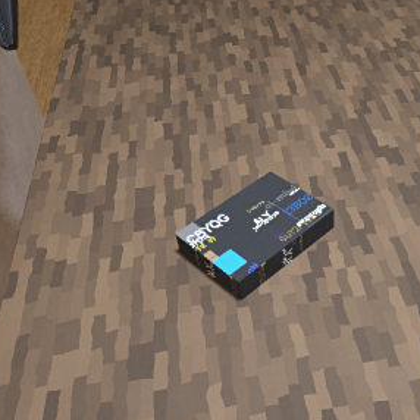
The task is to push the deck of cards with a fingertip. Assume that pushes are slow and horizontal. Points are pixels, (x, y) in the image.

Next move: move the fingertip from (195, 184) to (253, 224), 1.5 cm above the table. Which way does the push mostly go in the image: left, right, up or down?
right

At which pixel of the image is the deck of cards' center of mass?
(257, 230)

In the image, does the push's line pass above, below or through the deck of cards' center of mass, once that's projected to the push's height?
Through it

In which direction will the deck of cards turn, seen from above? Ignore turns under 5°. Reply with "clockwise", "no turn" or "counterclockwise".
no turn
